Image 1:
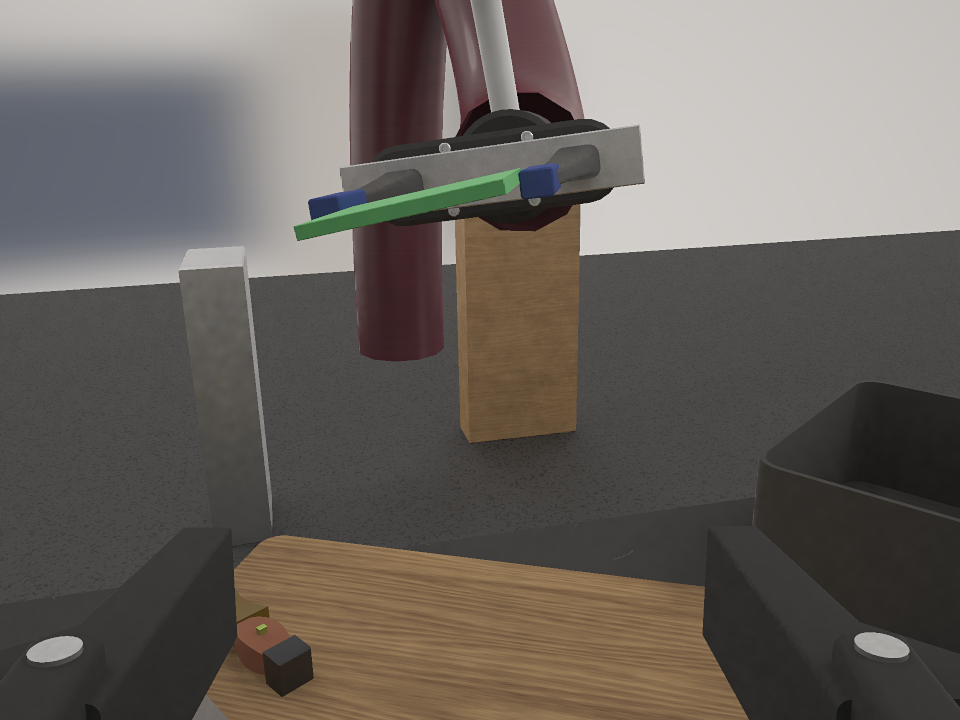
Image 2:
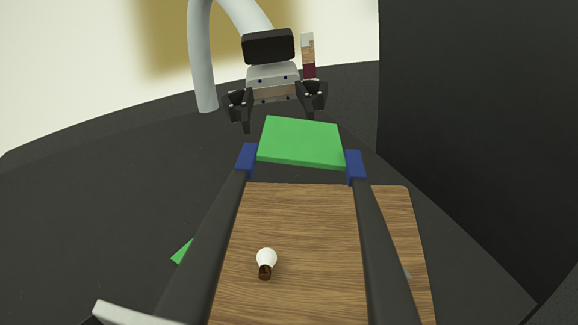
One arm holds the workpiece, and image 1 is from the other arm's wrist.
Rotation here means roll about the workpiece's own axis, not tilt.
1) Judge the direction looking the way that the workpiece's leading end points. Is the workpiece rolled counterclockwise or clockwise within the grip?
clockwise
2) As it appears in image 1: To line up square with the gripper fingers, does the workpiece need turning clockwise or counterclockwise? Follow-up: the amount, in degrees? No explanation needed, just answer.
clockwise, 5.0°
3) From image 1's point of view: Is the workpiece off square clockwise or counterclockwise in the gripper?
counterclockwise
